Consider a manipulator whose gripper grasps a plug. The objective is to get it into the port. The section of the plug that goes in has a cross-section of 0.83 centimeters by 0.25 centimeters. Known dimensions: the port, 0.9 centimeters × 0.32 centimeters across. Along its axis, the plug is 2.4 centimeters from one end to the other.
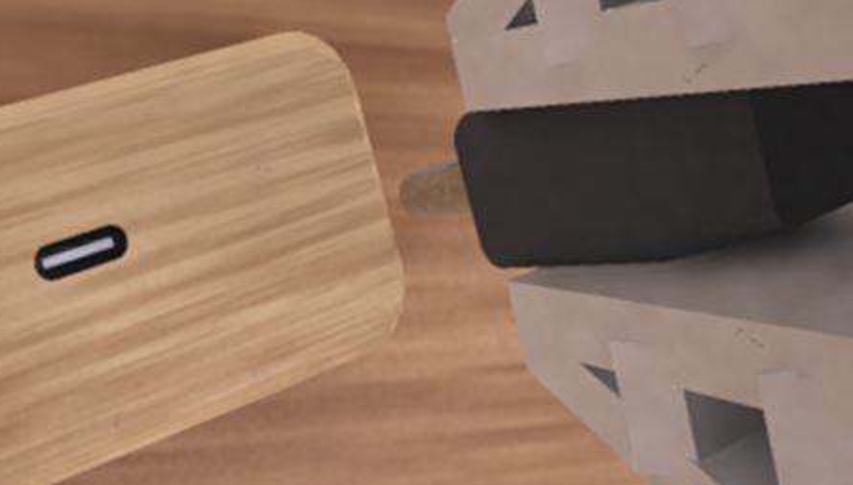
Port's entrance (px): (81, 252)
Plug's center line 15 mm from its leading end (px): (656, 155)

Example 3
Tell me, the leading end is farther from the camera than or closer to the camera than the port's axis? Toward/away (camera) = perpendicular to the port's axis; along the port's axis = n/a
Farther

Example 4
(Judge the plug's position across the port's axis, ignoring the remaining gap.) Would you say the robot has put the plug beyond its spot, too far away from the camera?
Yes

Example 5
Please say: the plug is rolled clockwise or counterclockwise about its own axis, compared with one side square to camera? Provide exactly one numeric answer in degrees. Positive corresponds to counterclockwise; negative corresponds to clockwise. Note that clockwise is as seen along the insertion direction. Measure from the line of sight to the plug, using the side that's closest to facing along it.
9.4

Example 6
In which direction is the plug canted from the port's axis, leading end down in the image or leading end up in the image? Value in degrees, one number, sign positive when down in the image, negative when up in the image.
0.3
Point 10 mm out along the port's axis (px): (132, 248)
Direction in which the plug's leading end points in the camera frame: [-0.47, 0.03, 0.88]
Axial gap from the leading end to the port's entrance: 45 mm
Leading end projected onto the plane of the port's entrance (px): (122, 223)

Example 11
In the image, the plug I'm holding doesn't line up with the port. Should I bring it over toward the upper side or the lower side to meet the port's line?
lower

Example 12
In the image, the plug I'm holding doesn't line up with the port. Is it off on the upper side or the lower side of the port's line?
upper

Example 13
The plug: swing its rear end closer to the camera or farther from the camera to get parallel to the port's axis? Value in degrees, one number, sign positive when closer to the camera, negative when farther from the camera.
-0.2
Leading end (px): (453, 181)
